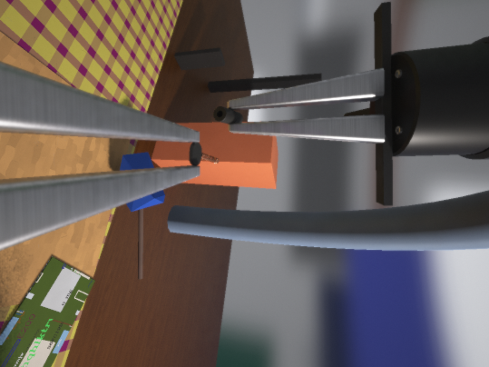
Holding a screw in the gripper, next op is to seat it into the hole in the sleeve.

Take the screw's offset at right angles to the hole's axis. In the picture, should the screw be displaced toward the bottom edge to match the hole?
No
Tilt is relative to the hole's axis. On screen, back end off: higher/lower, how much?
Higher, 11°
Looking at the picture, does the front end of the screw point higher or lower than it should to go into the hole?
lower
